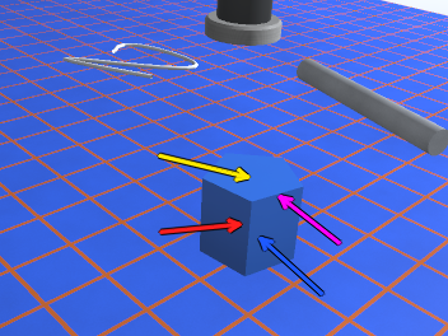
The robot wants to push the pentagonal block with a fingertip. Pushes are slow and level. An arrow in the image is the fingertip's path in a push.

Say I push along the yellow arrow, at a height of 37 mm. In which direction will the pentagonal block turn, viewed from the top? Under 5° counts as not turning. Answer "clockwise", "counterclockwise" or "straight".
clockwise
